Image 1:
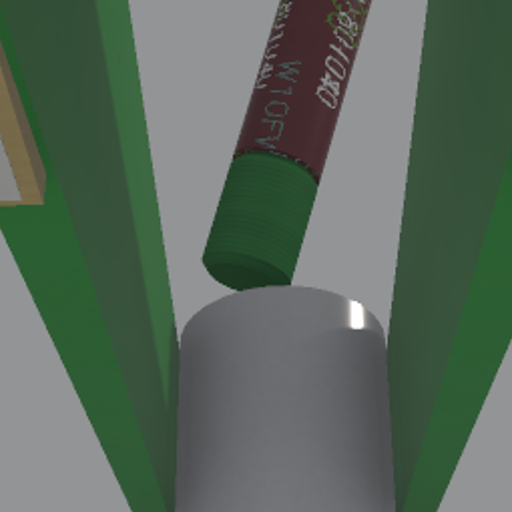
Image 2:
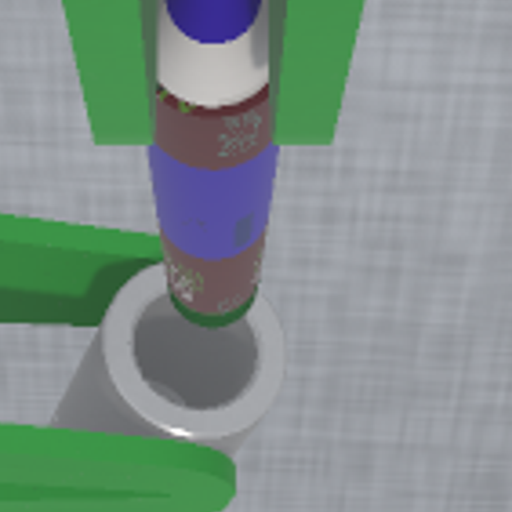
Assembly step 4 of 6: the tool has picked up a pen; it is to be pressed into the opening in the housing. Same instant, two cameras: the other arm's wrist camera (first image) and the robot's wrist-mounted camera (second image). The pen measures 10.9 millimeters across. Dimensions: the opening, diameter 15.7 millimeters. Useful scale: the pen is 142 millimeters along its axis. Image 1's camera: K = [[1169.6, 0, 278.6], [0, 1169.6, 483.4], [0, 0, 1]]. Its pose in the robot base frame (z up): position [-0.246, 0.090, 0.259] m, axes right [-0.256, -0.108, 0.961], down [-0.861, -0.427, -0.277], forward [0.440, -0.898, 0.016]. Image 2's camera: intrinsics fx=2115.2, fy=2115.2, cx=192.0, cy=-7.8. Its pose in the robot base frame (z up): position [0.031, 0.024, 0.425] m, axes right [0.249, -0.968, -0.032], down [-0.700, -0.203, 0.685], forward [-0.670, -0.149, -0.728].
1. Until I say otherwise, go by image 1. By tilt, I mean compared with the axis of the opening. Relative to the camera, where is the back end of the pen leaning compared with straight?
Toward the camera
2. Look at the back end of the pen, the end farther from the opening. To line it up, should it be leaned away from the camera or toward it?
Away
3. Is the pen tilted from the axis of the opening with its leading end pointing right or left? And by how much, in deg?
left, 16°
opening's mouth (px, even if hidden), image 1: (282, 343)
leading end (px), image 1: (243, 279)
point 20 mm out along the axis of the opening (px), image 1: (280, 203)
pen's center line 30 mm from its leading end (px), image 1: (309, 55)
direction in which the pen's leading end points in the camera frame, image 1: [-0.26, 0.95, -0.19]
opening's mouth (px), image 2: (197, 345)
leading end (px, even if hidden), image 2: (212, 283)
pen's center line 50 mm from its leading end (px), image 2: (212, 214)
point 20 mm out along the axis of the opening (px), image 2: (238, 280)
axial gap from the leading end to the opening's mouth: 8.7 mm
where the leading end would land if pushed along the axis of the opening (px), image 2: (195, 311)
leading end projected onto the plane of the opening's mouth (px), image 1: (243, 343)
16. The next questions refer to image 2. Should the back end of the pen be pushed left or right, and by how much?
Right, 13°
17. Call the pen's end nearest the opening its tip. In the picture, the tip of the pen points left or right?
right
